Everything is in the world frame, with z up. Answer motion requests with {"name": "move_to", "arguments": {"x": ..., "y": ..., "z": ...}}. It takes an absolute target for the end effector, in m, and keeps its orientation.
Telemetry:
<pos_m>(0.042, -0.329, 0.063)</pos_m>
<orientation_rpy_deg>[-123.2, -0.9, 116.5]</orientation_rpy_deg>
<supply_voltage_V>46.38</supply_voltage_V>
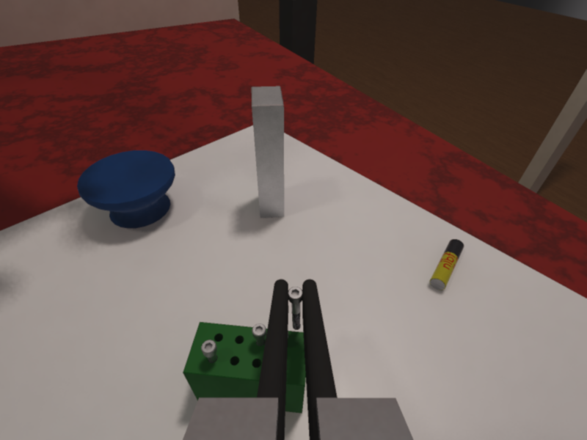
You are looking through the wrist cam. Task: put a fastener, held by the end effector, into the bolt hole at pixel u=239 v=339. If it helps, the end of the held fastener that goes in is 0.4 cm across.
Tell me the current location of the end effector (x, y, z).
(0.042, -0.329, 0.063)
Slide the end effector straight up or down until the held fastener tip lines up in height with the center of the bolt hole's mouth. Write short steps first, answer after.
Now at (0.042, -0.329, 0.063)
Move by (0.000, 0.000, -0.004)
x: 0.042 + 0.000 = 0.042
y: -0.329 + 0.000 = -0.329
z: 0.063 - 0.004 = 0.059
Answer: {"name": "move_to", "arguments": {"x": 0.042, "y": -0.329, "z": 0.059}}
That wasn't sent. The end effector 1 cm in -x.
{"name": "move_to", "arguments": {"x": 0.032, "y": -0.329, "z": 0.063}}
